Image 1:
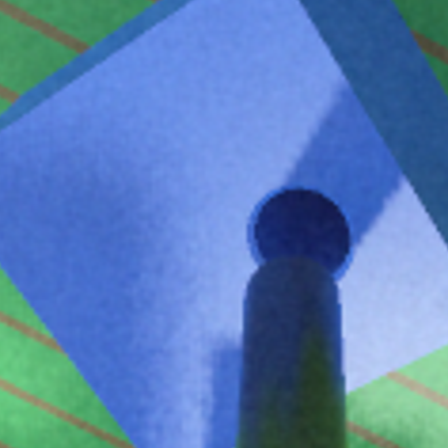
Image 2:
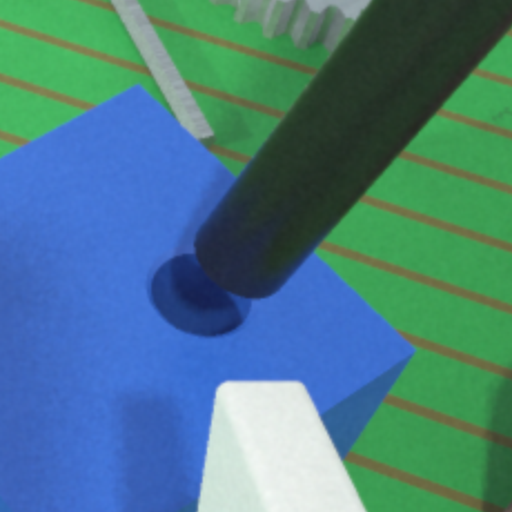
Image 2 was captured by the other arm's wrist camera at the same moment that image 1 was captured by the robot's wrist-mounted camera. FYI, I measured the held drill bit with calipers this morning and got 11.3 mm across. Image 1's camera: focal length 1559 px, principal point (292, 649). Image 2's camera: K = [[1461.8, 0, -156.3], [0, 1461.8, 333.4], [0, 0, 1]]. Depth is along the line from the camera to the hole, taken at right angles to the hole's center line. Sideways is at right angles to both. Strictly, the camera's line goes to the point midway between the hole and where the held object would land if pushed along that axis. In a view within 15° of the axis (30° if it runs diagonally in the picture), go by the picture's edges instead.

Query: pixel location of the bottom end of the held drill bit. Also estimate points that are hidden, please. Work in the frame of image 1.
(292, 296)
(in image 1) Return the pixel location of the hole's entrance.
(301, 239)
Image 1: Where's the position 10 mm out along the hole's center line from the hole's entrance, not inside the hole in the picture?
(282, 273)
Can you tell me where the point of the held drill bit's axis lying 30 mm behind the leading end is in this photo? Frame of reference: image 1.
(292, 425)
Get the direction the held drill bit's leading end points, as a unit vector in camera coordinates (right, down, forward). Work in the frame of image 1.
[0.00, -0.62, 0.79]
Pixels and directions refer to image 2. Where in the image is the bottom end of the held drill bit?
(236, 262)
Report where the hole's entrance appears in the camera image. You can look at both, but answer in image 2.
(202, 290)
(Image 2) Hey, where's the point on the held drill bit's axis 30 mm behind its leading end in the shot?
(380, 86)
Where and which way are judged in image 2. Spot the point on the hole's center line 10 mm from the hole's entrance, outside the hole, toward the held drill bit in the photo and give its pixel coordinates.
(223, 240)
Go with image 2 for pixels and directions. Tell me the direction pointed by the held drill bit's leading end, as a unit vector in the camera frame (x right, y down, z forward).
[-0.24, 0.52, 0.82]
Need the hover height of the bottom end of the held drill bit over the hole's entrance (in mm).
9.8 mm
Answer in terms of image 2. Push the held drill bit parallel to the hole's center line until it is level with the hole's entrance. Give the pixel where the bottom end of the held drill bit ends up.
(215, 310)
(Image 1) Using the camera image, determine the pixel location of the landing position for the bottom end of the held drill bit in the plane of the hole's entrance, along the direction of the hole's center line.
(309, 262)
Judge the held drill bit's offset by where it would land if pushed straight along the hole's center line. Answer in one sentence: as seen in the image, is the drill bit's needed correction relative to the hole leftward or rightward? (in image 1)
Its needed correction is leftward.
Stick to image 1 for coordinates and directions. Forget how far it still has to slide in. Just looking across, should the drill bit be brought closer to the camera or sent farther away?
closer
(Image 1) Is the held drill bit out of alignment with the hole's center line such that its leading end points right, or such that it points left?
left
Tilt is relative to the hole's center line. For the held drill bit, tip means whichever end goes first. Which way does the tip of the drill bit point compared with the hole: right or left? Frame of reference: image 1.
Left
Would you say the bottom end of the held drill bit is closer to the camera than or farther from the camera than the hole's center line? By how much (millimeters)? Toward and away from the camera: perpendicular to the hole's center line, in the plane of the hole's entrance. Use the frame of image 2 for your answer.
closer, 2.1 mm
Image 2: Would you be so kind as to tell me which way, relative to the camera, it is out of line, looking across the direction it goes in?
Toward the camera
